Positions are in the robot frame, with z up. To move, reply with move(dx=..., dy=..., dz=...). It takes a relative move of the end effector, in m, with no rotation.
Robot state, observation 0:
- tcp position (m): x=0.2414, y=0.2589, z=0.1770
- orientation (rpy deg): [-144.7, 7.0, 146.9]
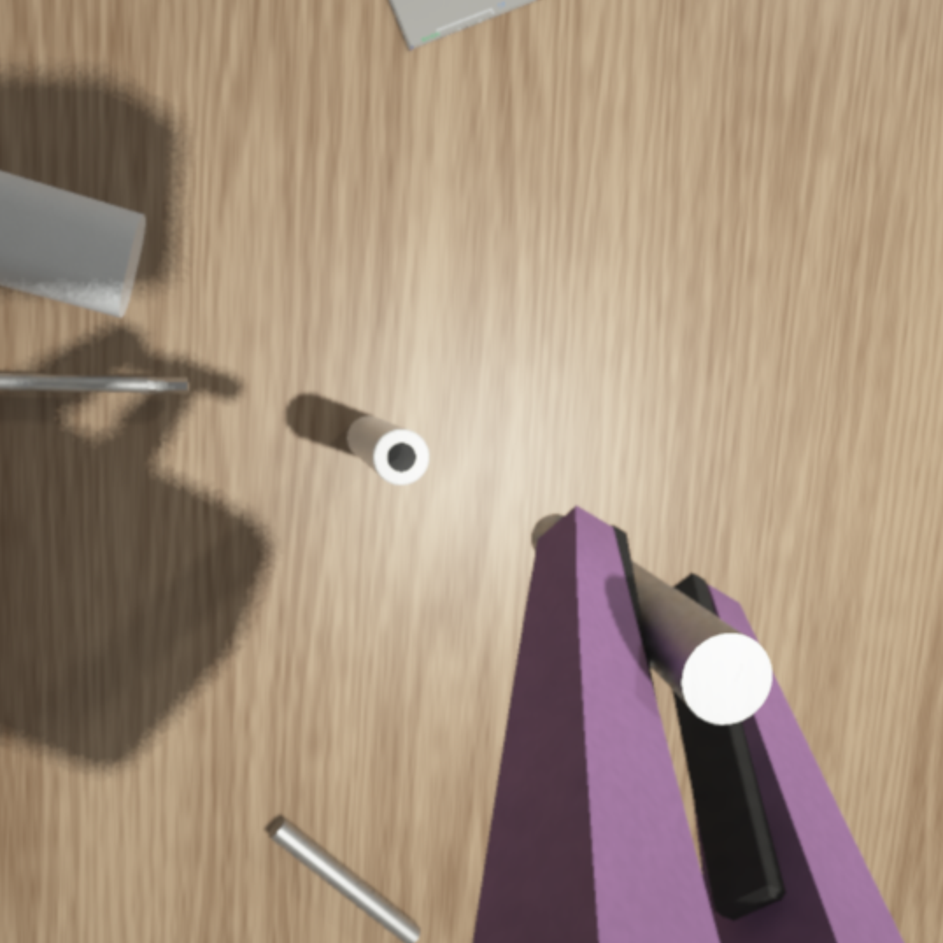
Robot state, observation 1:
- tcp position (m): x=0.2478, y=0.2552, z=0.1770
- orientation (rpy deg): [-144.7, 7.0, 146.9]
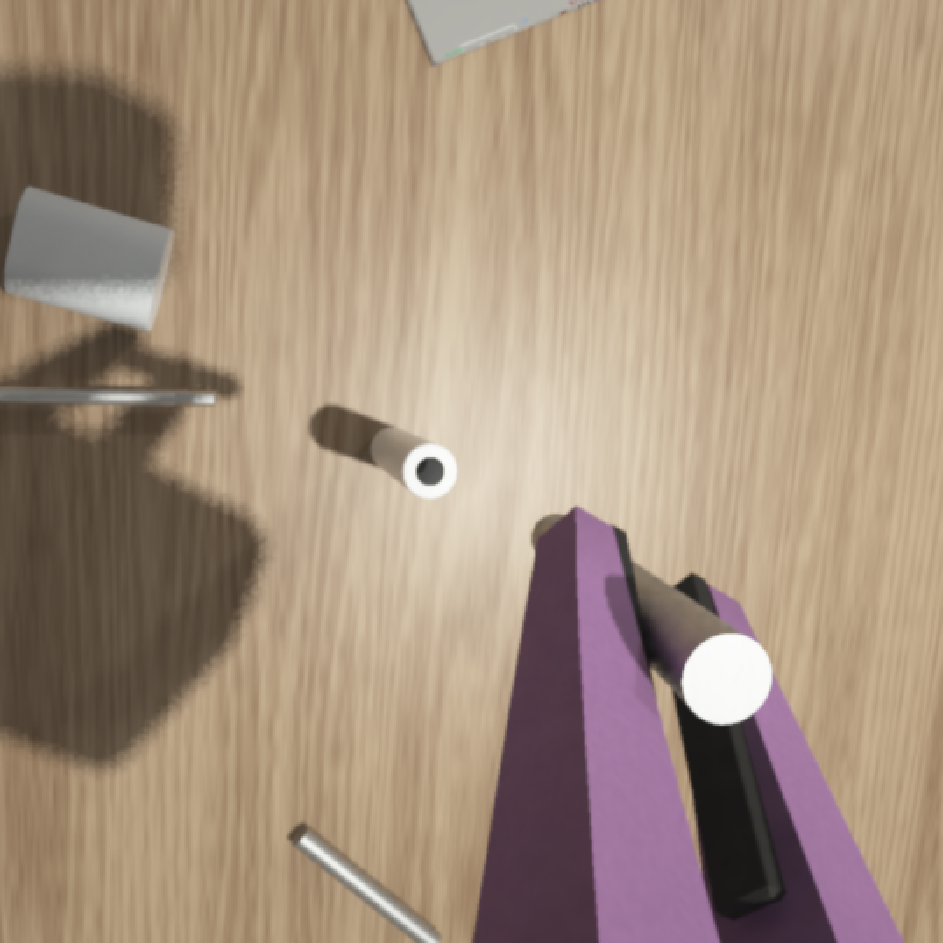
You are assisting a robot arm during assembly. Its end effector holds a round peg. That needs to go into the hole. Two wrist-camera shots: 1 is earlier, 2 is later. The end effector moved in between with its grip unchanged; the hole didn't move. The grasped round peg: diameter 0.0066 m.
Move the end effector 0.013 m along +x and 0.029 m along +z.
move(dx=0.0130, dy=0.0000, dz=0.0290)
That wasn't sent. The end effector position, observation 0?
x=0.2414, y=0.2589, z=0.1770
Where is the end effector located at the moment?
x=0.2478, y=0.2552, z=0.1770
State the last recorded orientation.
[-144.7, 7.0, 146.9]
